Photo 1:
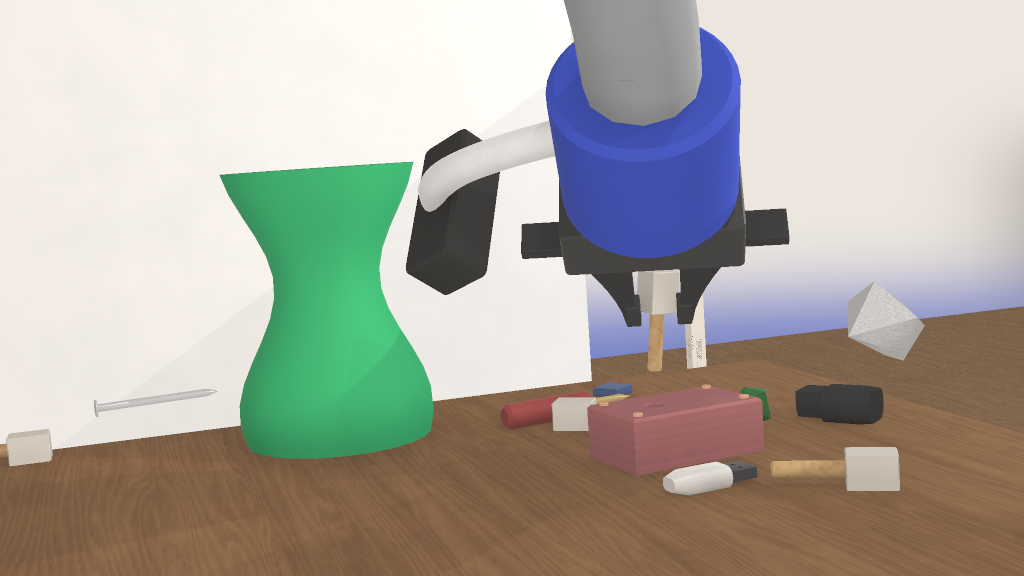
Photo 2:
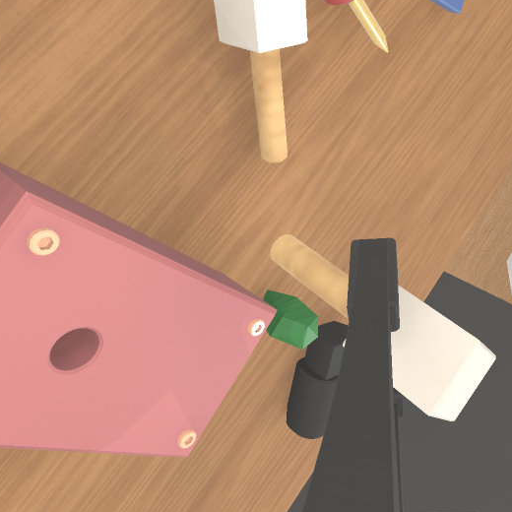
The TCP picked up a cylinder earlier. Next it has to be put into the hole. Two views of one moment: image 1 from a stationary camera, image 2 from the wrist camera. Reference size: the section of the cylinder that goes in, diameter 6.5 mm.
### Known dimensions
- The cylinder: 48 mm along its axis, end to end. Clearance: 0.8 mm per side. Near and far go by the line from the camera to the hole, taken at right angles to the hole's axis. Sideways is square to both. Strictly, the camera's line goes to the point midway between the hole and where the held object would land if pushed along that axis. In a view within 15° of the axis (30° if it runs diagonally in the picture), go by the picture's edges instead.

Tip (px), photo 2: (280, 246)
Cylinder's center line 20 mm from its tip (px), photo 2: (347, 296)
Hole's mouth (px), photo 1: (653, 405)
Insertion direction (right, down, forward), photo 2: [-0.76, -0.36, 0.54]

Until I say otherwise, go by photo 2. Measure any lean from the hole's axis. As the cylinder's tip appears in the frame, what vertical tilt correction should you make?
Tip tilted down

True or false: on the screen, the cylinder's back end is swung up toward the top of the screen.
False
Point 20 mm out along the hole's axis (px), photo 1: (651, 359)
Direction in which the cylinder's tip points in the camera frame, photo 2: [-0.73, -0.46, 0.51]
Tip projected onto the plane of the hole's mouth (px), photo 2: (257, 233)
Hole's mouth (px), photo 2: (76, 350)

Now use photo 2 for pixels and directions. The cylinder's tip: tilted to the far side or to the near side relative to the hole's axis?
Near side

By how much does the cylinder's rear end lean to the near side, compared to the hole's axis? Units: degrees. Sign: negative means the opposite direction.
-4
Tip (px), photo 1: (654, 371)
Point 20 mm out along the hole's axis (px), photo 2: (136, 414)
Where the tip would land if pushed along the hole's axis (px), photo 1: (655, 387)

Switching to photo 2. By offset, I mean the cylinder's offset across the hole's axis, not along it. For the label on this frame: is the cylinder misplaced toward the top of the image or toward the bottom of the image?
Top

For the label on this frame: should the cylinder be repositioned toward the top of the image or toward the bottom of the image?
Bottom
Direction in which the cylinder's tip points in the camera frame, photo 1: [-0.02, 0.98, 0.17]

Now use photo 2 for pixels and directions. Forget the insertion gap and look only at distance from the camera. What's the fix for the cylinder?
Move it toward the camera.

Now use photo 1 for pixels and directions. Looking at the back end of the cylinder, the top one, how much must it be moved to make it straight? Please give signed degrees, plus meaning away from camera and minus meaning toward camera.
+3°

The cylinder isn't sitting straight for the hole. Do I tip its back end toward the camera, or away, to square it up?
Away
